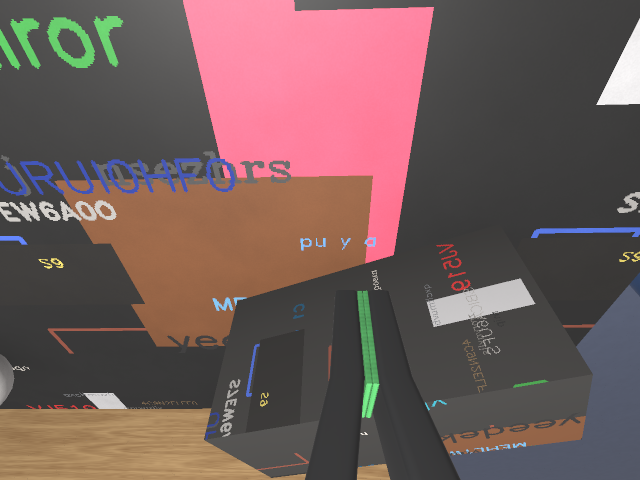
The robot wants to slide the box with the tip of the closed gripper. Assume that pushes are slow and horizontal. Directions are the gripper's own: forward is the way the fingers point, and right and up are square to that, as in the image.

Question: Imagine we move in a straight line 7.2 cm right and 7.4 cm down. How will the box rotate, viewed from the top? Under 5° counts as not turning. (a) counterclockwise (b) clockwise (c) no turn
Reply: b

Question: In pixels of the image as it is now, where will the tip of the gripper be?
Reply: (503, 411)

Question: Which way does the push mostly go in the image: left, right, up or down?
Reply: right

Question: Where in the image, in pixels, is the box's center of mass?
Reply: (379, 358)

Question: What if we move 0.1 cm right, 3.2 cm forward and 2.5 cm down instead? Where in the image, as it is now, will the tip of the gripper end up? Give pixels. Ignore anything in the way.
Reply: (351, 285)

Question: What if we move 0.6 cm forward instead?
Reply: (358, 294)
